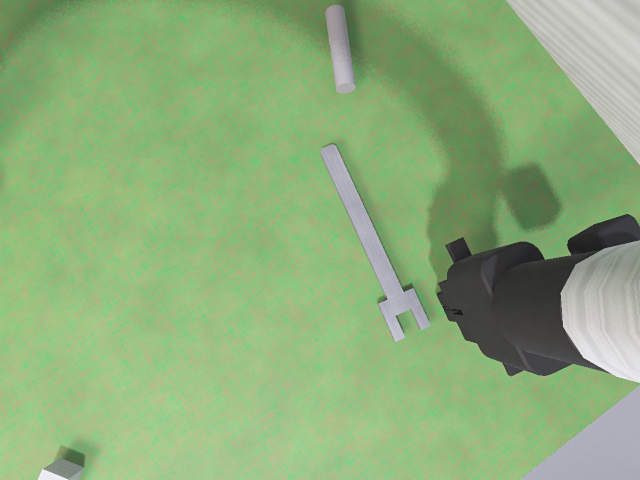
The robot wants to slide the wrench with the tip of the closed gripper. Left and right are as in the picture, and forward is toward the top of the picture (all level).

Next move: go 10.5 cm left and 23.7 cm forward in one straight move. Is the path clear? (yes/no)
no
